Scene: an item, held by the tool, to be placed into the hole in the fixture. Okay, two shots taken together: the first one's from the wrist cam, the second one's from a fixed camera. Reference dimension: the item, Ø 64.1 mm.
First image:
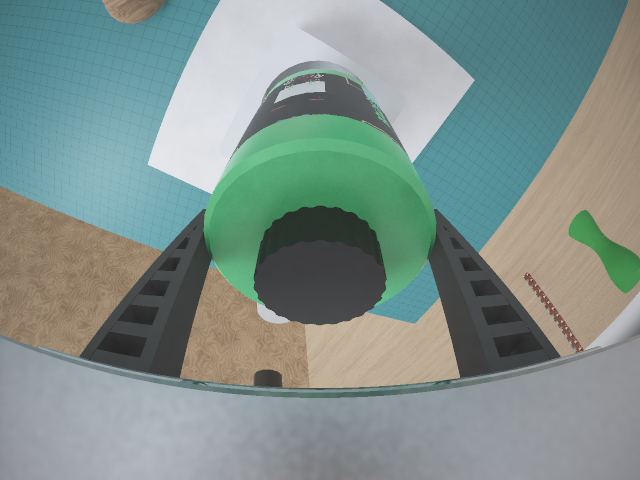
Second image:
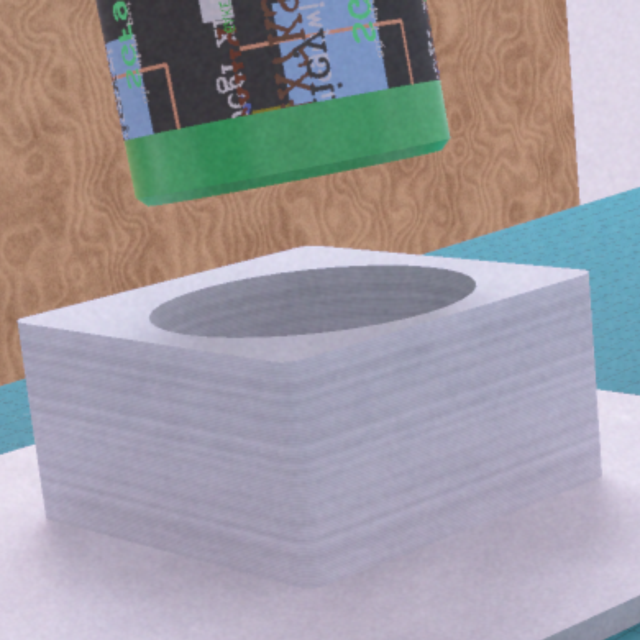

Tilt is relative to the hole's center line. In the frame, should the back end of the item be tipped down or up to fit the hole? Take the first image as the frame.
up

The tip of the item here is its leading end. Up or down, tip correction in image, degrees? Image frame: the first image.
Down 7°

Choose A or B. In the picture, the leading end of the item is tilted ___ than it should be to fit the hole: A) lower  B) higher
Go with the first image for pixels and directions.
B

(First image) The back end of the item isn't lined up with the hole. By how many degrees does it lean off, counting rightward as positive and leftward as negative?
-5°

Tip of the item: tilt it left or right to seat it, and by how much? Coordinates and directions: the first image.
Left by 5°

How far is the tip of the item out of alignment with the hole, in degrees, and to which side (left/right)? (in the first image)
5 degrees, right

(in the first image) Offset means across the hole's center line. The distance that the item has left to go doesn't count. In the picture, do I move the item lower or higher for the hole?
Move it higher in the picture.
